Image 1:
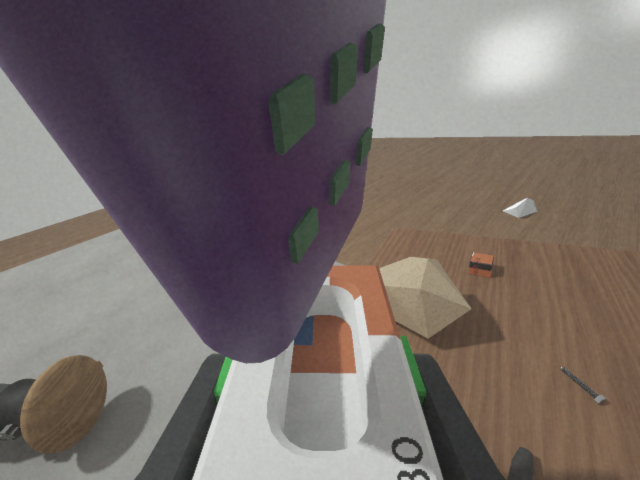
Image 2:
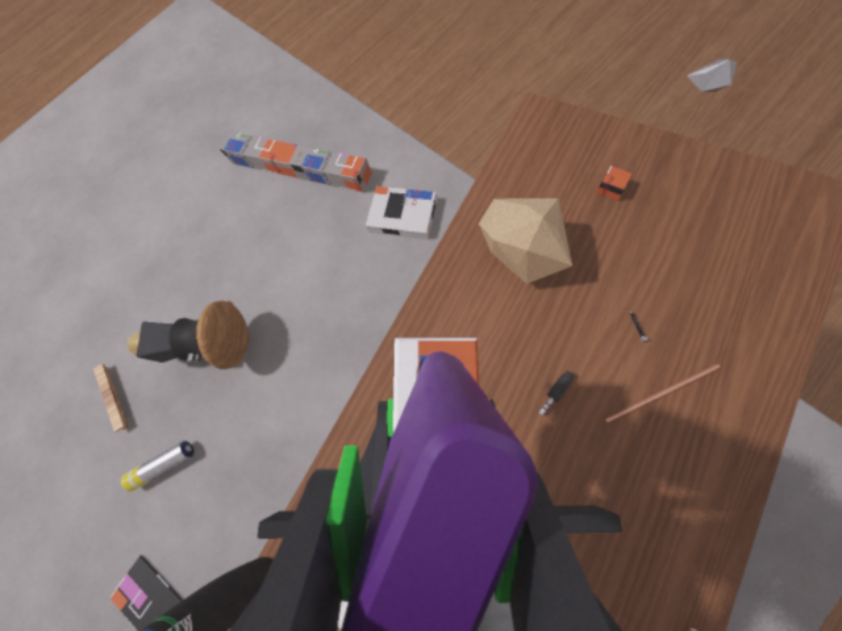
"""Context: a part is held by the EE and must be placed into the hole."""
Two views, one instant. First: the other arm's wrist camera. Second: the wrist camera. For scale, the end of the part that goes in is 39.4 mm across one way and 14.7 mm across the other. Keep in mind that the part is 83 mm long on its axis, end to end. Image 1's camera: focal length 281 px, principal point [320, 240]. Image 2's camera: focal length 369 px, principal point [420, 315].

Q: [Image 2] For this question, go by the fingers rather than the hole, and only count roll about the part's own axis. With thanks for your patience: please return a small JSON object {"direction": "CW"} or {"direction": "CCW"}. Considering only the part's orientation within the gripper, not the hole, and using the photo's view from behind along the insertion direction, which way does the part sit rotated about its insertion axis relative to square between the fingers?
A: {"direction": "CW"}

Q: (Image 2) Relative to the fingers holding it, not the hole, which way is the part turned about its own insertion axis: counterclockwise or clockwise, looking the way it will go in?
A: Clockwise

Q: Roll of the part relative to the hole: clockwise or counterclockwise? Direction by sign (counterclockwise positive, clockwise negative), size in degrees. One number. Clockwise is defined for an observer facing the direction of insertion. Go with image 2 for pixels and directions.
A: -23

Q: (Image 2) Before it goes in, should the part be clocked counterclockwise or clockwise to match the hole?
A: counterclockwise

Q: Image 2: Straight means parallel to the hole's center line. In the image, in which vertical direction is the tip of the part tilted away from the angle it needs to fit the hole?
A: Up

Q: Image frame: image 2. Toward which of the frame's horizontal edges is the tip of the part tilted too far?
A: Toward the top edge

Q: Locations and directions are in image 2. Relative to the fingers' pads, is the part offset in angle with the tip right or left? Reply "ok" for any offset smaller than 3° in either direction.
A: ok
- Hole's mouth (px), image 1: [323, 338]
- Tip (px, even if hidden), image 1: [295, 254]
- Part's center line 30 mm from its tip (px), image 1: [270, 54]
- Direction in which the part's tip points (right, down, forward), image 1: [0.02, 0.69, 0.72]
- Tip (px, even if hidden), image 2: [427, 406]
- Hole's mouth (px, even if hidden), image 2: [439, 408]
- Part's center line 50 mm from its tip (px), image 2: [429, 468]
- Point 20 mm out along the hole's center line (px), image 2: [442, 405]
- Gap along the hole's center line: 2.07 cm
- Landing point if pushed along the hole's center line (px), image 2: [426, 409]
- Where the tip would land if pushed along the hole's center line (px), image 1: [299, 338]
